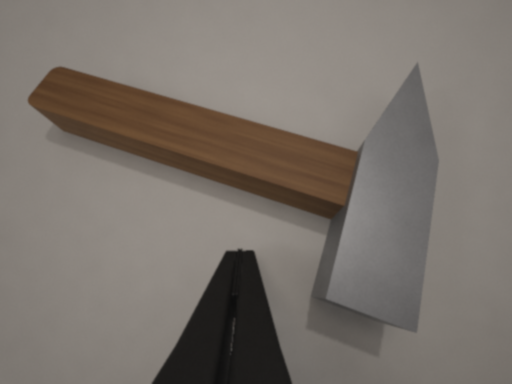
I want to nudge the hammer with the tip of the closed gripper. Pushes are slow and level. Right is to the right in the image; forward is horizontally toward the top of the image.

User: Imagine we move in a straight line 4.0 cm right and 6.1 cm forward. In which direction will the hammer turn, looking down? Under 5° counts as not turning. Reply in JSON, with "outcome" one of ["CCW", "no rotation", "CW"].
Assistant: {"outcome": "CW"}

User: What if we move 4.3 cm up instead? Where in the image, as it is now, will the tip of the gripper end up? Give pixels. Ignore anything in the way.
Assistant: (229, 243)

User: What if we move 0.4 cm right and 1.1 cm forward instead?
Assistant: (248, 236)

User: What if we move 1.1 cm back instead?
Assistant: (240, 283)

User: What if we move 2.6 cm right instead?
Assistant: (298, 259)

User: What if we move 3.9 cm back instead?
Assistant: (238, 359)

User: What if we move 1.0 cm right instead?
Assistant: (263, 259)

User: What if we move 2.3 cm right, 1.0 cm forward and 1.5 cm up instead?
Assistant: (293, 229)
